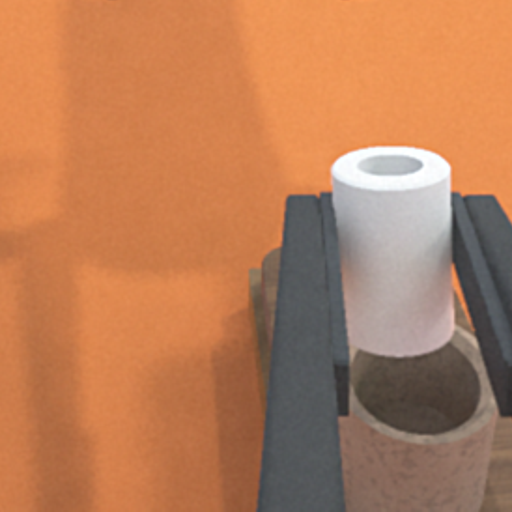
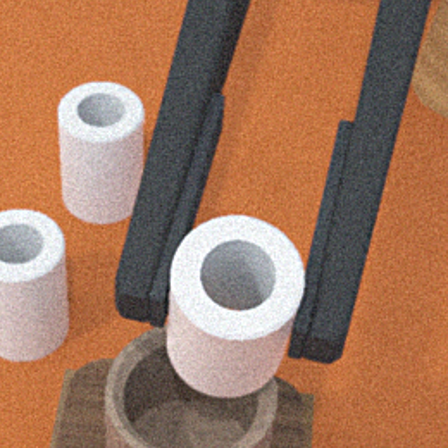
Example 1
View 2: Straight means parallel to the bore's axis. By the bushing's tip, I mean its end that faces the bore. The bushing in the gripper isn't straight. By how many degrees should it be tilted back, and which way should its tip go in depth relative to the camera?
16.1°, tip toward the camera

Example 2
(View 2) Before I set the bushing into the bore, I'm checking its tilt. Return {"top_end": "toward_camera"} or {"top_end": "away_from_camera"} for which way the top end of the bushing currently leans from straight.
{"top_end": "toward_camera"}

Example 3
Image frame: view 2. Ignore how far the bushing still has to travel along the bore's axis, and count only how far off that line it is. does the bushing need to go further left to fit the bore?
yes

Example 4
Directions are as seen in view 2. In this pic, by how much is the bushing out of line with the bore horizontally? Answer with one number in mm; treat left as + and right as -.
-5 mm

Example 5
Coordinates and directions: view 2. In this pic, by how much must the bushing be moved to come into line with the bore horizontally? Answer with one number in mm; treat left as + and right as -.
+5 mm

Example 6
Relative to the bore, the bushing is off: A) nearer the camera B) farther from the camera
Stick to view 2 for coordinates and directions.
B

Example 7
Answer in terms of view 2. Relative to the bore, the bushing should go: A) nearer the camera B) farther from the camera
A
